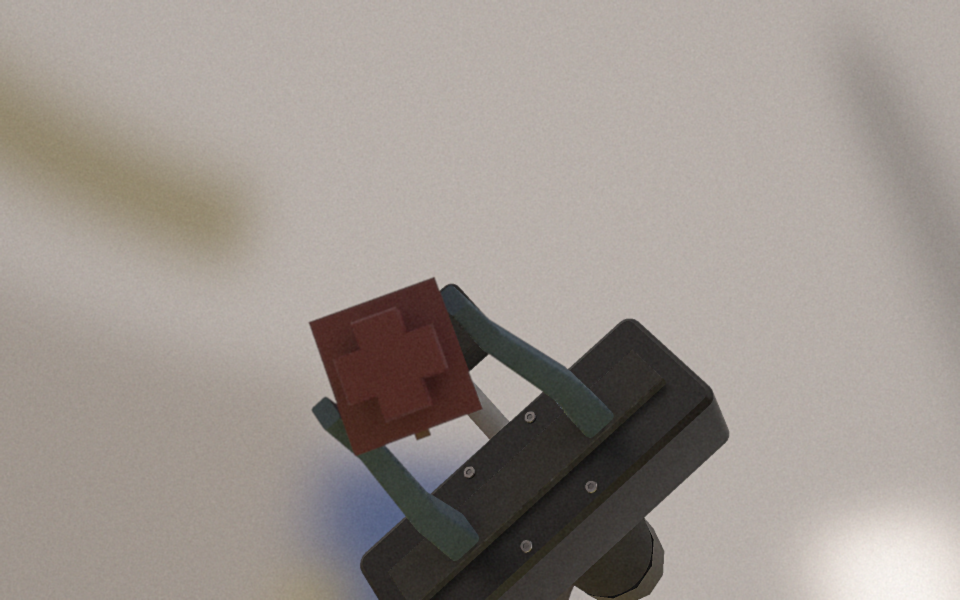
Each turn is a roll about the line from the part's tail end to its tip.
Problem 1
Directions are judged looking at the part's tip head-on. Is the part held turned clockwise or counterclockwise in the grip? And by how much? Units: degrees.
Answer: clockwise, 22 degrees
